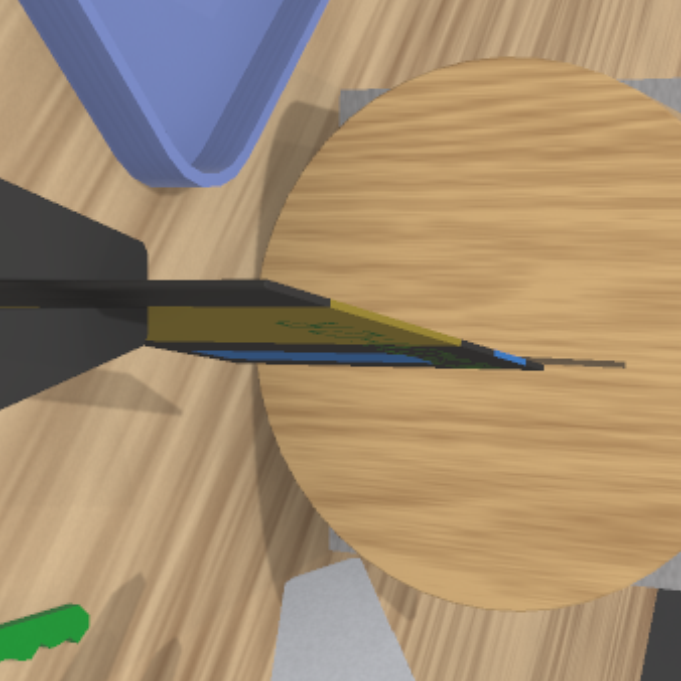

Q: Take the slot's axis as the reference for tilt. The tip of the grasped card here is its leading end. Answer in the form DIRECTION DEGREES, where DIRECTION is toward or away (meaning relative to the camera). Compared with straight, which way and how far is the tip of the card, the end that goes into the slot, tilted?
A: away 2
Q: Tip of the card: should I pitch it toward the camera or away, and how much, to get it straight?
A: Toward, 2°
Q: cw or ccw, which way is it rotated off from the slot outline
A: ccw
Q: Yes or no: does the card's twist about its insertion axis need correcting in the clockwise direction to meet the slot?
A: Yes
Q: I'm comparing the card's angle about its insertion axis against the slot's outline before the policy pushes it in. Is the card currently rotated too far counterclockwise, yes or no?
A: Yes.
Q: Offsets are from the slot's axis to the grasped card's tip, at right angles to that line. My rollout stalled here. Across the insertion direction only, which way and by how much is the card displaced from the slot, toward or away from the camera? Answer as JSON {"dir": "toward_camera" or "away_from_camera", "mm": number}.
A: {"dir": "toward_camera", "mm": 1}
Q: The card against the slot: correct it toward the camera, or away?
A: away
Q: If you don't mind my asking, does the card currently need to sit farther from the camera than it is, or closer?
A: farther
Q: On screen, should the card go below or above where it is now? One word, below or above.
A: below
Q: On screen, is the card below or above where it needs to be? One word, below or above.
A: above
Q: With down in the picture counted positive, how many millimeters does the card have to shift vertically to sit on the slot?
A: 1 mm
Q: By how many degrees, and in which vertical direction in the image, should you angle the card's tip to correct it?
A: 8° up
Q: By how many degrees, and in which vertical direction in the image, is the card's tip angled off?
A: 8° down
